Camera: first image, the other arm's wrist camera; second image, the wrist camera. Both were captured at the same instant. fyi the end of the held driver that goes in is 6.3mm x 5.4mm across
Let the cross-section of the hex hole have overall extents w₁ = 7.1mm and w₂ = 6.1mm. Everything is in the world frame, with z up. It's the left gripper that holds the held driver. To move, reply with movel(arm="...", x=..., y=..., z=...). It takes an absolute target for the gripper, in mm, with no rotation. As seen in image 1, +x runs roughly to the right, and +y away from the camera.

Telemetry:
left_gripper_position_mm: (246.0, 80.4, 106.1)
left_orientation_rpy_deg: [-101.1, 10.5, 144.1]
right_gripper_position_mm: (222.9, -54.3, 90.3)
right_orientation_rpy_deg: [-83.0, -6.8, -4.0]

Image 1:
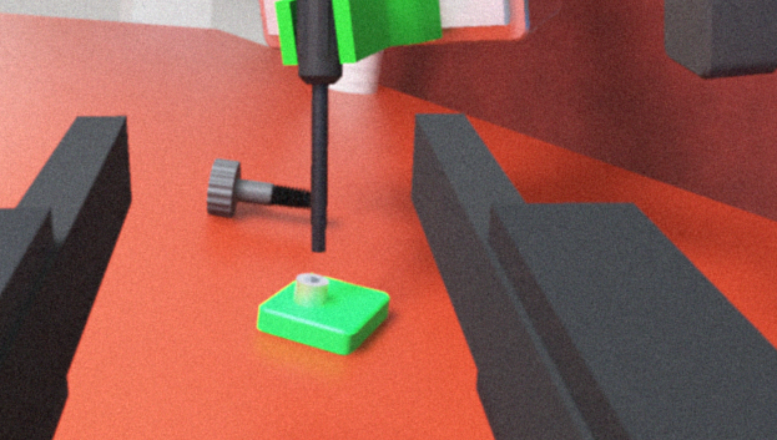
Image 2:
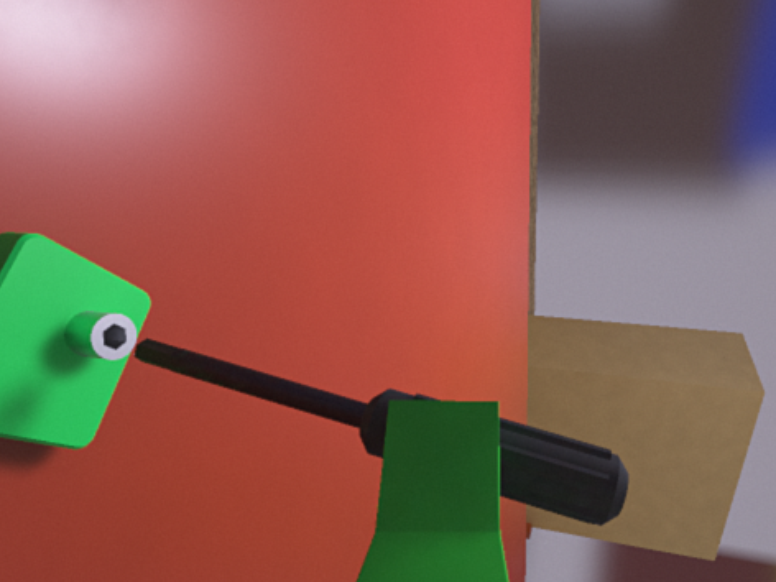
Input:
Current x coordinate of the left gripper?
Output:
246.0 mm
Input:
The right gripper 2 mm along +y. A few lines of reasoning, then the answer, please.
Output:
Now at (222.9, -54.3, 90.3)
Move by (0.0, 2.0, 0.0)
x: 222.9 + 0.0 = 222.9
y: -54.3 + 2.0 = -52.3
z: 90.3 + 0.0 = 90.3
Answer: movel(arm="right", x=222.9, y=-52.3, z=90.3)
